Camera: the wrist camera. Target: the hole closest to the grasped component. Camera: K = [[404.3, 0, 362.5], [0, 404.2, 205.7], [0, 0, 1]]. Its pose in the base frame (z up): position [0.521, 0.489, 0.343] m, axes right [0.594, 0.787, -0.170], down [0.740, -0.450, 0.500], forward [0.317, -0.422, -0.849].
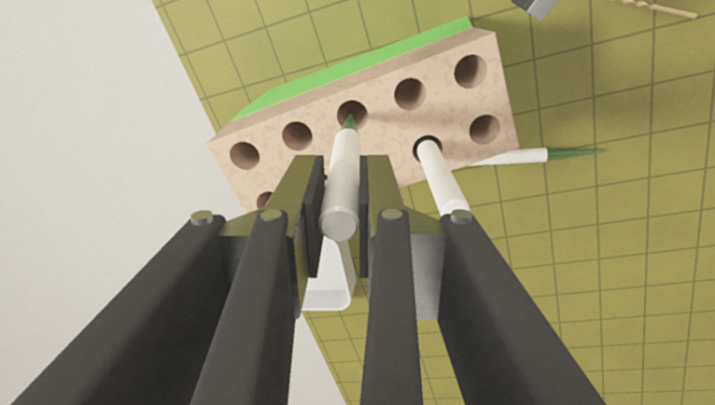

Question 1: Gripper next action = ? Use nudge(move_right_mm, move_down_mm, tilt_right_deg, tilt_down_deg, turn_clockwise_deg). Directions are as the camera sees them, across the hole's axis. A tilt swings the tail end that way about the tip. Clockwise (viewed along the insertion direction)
nudge(0.9, -0.1, 0, 0, 0)

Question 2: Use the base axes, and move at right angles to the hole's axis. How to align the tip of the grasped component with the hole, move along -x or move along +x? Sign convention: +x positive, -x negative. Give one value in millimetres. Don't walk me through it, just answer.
0.5

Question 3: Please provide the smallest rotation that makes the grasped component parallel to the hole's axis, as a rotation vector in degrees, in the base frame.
[0, 0, 0]

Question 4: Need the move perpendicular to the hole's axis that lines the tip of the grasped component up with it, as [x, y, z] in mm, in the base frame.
[0.5, 0.8, -0.2]

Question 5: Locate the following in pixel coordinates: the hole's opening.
(352, 115)

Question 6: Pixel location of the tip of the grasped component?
(350, 116)

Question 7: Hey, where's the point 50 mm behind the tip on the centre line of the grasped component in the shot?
(347, 145)

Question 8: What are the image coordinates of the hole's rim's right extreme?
(368, 115)

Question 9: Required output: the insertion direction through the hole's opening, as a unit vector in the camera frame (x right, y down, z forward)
[0.00, -0.45, 0.89]

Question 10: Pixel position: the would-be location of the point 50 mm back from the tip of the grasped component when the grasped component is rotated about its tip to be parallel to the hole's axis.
(347, 144)

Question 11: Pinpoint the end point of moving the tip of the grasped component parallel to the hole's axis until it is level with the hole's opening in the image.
(350, 116)

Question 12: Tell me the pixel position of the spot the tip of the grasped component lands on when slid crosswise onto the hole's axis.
(352, 115)
